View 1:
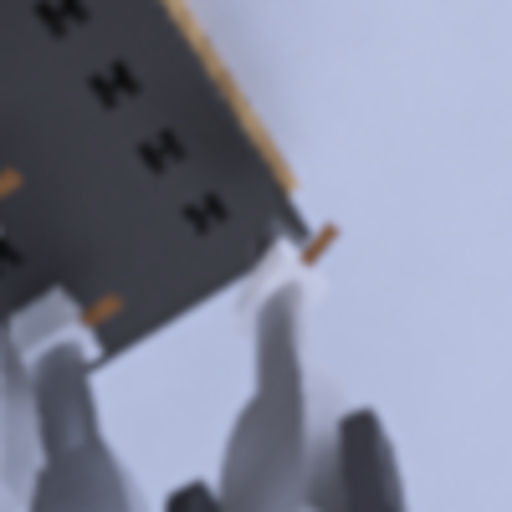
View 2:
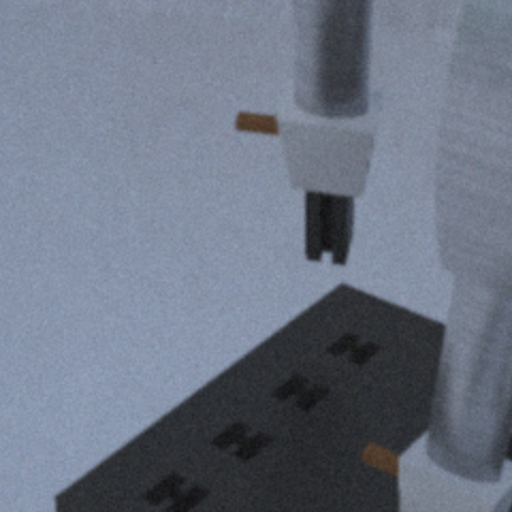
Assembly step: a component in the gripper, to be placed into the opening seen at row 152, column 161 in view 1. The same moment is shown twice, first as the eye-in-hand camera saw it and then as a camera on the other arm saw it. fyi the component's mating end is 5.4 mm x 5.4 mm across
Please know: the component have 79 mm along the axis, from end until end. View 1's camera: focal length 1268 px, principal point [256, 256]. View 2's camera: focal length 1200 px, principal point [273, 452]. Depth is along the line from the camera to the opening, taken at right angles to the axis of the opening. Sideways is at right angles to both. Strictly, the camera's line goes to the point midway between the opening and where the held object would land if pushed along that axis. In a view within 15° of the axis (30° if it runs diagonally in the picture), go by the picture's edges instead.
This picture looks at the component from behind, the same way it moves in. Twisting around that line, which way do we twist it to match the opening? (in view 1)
Clockwise.
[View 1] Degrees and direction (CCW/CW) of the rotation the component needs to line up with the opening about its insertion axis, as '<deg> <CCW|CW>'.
23 CW
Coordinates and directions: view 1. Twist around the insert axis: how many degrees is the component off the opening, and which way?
23°, counterclockwise
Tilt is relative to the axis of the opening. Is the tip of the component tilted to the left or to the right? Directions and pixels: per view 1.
The tip is tilted to the right.
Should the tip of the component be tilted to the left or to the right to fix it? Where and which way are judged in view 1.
The tip should be tilted to the left.
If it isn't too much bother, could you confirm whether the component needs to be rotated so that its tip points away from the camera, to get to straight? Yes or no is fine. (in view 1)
No
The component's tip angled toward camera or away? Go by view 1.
away
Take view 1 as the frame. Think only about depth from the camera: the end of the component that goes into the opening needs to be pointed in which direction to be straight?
Toward the camera
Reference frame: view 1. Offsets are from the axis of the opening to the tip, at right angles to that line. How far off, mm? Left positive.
-9.4 mm
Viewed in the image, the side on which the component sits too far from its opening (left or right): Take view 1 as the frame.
Right
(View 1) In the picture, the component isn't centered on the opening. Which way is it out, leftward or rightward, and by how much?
Rightward, 9.4 mm
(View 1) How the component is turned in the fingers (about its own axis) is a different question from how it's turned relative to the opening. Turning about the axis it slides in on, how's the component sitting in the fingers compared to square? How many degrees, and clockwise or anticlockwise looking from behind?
27 degrees anticlockwise
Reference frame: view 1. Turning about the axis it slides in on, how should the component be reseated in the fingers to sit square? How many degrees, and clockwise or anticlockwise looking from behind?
27 degrees clockwise
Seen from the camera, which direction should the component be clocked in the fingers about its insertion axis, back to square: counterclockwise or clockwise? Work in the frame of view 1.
clockwise
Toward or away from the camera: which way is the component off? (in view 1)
Away from the camera
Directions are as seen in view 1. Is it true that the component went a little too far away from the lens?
Yes
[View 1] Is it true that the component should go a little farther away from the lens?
No
